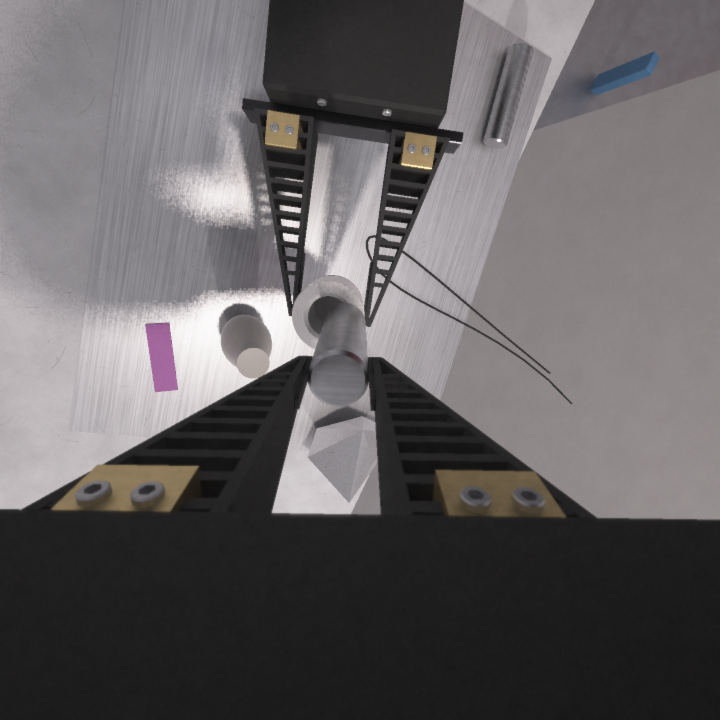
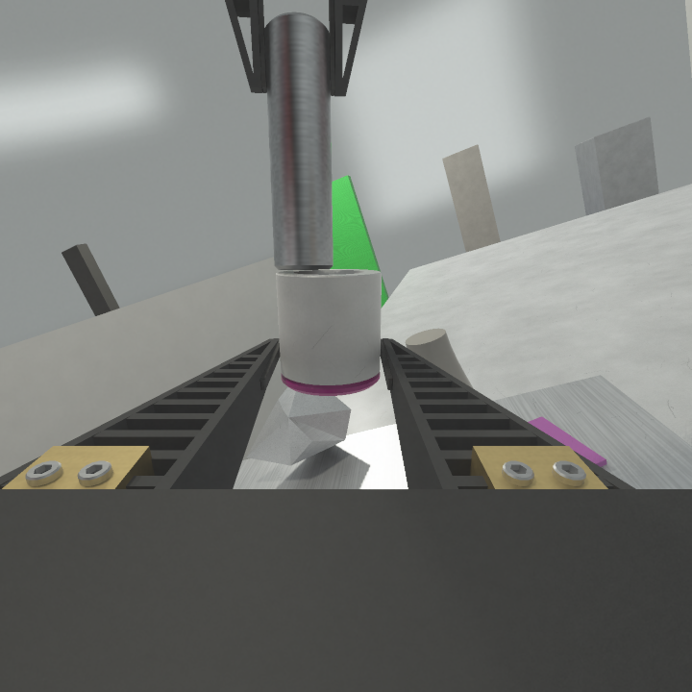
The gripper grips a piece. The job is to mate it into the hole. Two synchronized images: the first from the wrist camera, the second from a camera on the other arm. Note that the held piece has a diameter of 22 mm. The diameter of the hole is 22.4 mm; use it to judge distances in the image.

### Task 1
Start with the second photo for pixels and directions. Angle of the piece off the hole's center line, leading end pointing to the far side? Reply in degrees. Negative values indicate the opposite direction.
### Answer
-4.0
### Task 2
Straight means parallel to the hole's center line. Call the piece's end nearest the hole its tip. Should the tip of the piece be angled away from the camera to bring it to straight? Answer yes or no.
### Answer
yes
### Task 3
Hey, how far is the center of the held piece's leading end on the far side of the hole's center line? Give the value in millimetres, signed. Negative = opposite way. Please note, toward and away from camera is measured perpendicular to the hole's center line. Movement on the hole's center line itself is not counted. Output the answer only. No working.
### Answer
2.2
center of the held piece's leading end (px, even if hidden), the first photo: (345, 322)
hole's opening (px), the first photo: (328, 317)
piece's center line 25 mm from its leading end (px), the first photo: (343, 335)
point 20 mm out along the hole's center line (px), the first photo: (325, 324)
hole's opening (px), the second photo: (328, 272)
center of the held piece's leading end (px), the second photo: (304, 269)
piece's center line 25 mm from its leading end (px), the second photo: (302, 200)
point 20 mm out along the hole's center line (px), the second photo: (327, 215)
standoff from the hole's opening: 0.8 mm
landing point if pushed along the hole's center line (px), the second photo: (304, 271)
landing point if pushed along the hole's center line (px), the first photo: (345, 322)
